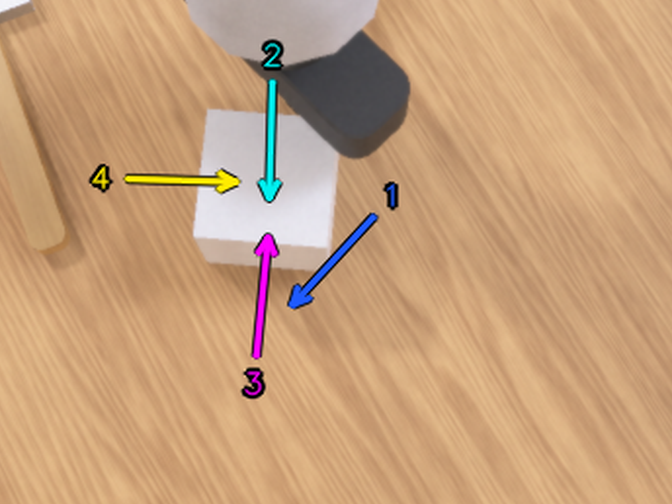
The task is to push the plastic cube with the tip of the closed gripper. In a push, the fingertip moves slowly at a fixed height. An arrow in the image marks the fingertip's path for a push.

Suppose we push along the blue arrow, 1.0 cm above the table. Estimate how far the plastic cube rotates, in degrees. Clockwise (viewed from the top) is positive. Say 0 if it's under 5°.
31
